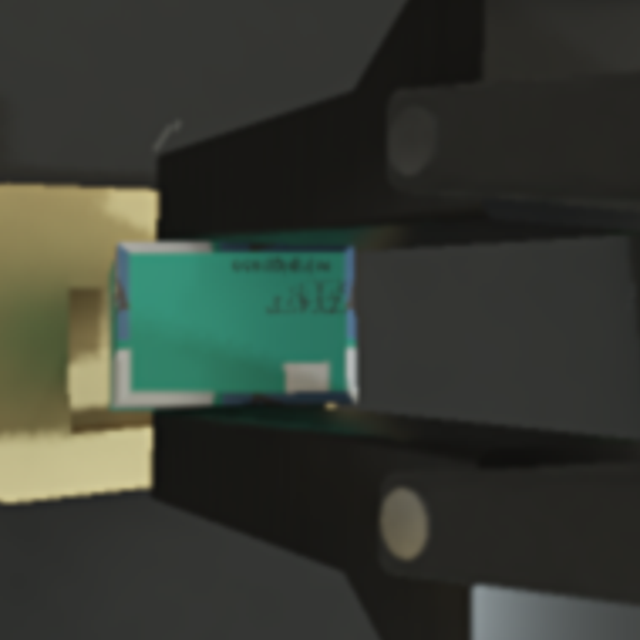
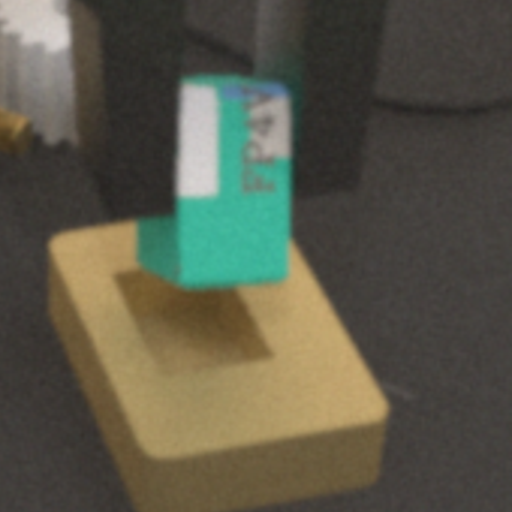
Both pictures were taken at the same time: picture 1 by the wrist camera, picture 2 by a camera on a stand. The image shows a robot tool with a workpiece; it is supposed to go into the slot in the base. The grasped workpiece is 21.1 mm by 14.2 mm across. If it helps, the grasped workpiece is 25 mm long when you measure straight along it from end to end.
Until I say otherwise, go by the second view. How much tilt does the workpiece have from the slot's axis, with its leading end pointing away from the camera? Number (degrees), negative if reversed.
-30
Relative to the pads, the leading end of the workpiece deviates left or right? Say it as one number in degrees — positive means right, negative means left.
-5
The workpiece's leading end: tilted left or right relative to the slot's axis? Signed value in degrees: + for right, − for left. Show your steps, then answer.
Leading end at (209, 276)
20 mm back along its center line: (209, 121)
If it were straight, that would be at (219, 150)
The difference has a component of 12.1 px left
At about 7.96 px/mm, that's 12.1 / 7.96 = 1.5 mm
Its back end leans asin(1.5 / 20) = 4° that way, so its leading end points right
=> 4
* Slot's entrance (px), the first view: (157, 357)
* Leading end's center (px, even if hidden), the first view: (208, 343)
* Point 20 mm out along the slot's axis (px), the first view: (271, 363)
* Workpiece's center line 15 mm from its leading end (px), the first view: (225, 331)
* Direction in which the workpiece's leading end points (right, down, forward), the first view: [-0.12, 0.10, 0.99]
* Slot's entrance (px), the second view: (191, 314)
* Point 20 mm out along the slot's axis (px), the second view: (199, 192)
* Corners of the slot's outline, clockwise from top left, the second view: (110, 273), (219, 255), (275, 357), (160, 377)
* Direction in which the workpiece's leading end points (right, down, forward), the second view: [0.02, 0.98, 0.19]
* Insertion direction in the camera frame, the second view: [0.00, 0.75, 0.66]
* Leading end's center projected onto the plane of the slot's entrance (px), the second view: (206, 320)
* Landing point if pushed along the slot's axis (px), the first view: (169, 342)
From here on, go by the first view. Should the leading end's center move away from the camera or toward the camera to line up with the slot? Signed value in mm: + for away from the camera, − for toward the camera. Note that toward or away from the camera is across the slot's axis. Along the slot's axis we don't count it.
-1.5
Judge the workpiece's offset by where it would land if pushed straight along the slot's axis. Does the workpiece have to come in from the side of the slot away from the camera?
Yes
